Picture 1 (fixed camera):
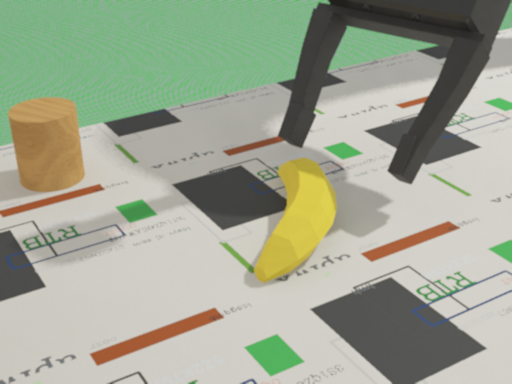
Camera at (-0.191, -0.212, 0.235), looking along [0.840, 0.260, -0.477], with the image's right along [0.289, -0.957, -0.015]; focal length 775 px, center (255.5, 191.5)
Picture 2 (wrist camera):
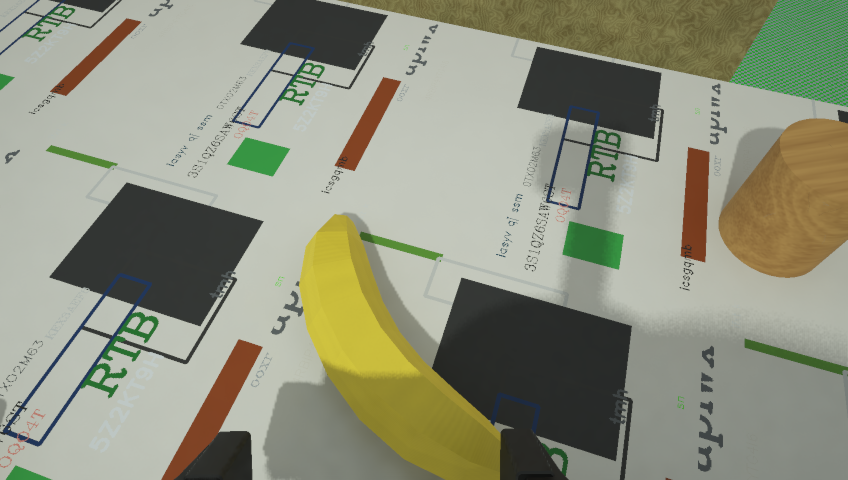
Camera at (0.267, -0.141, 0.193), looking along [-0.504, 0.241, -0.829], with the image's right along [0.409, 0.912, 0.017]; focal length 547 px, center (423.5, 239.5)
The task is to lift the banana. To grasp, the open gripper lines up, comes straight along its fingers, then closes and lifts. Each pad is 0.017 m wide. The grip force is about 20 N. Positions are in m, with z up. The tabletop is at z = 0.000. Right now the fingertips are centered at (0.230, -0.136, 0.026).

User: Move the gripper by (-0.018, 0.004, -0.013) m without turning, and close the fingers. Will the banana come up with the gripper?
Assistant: No

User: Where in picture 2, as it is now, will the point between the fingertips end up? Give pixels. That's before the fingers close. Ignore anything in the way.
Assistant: (369, 413)

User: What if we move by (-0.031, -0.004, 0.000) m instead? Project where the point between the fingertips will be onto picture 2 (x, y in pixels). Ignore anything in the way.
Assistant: (327, 373)
